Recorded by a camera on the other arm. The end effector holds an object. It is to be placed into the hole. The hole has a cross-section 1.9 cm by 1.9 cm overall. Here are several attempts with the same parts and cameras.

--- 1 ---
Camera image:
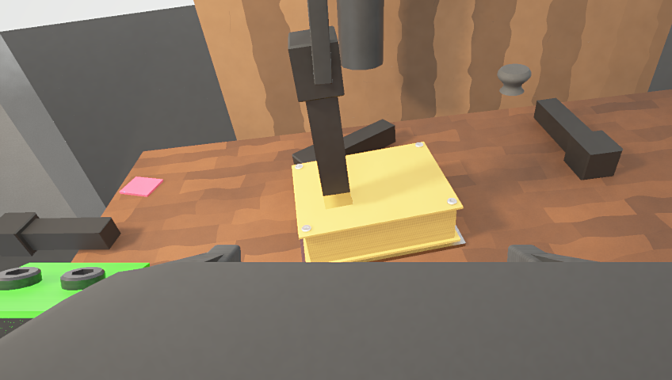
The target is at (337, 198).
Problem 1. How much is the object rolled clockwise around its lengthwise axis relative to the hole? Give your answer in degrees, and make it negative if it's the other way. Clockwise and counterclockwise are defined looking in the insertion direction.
+3
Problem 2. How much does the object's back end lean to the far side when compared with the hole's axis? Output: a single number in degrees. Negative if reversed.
0
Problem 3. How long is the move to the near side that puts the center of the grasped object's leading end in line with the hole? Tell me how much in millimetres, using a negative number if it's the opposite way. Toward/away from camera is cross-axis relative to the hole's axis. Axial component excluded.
-6.0

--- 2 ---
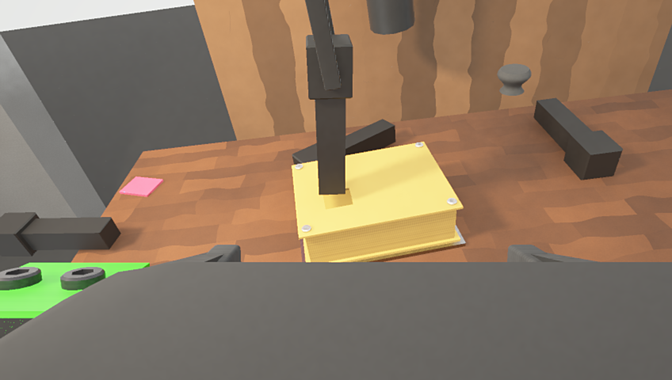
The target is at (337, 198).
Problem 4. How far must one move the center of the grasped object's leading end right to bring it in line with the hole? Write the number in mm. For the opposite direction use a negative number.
+3.0
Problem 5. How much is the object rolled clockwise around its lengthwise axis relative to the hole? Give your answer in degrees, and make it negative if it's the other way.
+4
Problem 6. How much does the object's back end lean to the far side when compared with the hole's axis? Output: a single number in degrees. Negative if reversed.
+4
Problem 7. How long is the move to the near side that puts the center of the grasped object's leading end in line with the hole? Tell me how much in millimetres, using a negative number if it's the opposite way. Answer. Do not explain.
+2.8

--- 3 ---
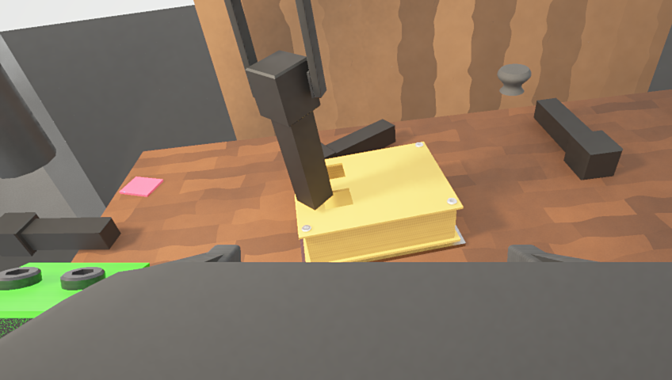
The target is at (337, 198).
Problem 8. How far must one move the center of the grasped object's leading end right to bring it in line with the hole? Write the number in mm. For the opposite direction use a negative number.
+15.0
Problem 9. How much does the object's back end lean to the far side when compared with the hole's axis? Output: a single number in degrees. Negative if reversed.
-3
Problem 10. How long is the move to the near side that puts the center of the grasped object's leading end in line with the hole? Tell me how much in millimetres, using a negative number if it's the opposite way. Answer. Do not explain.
-1.4

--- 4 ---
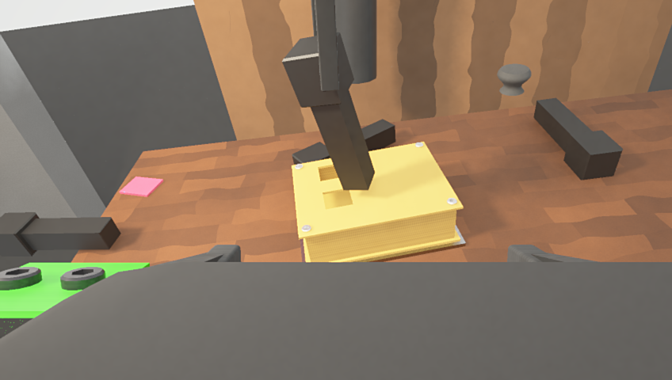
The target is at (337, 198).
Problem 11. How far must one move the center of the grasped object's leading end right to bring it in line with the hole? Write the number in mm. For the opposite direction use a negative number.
-16.4
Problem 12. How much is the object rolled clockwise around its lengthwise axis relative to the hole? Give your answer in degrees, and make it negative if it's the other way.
+28
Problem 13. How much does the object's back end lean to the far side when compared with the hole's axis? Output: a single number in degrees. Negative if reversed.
-2
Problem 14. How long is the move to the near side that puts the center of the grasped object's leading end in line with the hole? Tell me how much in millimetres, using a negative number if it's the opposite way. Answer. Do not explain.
+0.9

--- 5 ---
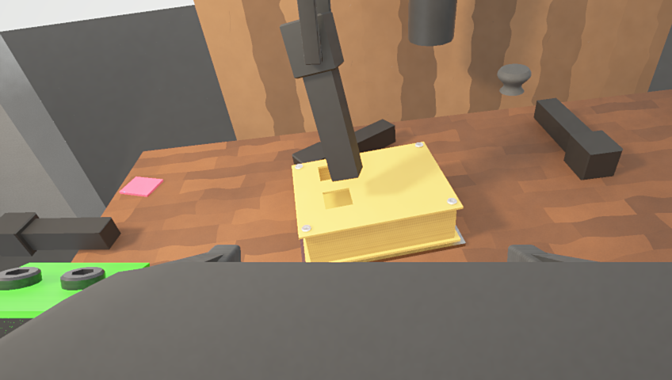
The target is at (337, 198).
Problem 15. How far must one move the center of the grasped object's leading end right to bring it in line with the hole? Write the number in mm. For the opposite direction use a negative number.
-9.2
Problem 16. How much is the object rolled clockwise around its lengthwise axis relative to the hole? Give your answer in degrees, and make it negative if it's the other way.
+18
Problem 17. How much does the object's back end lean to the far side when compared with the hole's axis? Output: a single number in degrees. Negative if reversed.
+15
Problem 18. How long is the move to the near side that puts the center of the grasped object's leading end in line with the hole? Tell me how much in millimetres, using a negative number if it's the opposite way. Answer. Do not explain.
-2.6

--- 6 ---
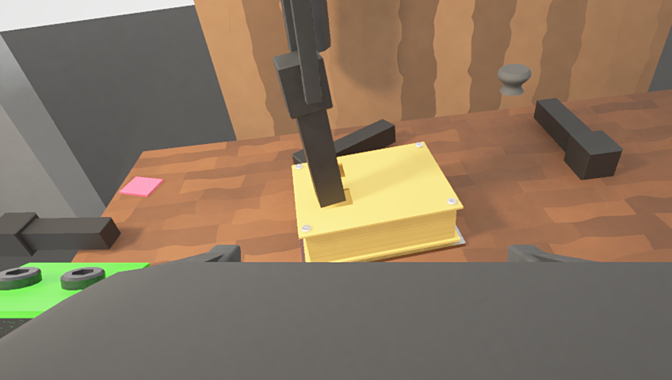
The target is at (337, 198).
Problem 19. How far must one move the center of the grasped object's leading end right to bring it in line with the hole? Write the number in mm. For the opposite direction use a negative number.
+4.7
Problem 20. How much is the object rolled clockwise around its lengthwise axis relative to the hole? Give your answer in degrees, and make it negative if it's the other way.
-7
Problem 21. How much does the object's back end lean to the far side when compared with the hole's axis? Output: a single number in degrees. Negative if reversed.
+3
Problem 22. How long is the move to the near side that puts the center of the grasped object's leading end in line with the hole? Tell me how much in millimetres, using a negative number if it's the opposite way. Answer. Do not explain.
-0.4

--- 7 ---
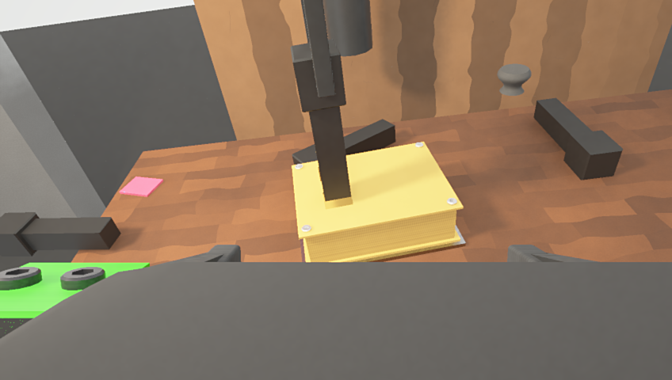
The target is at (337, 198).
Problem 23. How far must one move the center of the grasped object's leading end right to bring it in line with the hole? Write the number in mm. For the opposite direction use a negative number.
0.0
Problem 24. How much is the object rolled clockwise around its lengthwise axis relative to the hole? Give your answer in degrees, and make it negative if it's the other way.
0
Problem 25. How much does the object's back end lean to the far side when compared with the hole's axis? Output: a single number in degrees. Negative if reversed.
0
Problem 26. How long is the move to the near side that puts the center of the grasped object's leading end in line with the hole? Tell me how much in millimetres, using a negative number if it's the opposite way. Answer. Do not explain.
0.0

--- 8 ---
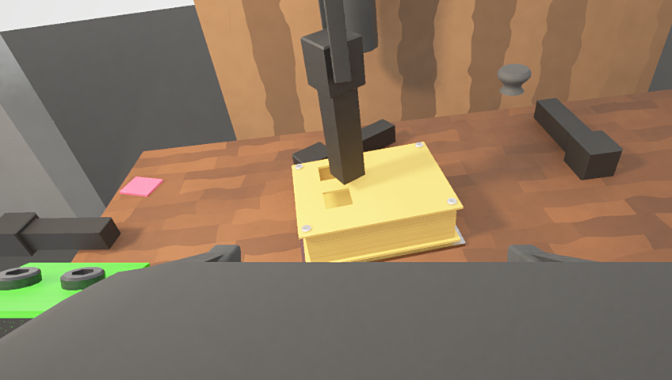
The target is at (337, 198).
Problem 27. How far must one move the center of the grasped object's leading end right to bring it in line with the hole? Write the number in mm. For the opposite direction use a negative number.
-9.3
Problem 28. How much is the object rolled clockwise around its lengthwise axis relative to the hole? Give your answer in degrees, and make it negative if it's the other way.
-25
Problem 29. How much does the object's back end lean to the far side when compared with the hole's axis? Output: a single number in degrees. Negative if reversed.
-2
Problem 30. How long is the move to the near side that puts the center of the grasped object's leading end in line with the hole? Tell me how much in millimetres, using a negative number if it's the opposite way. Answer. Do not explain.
+14.4
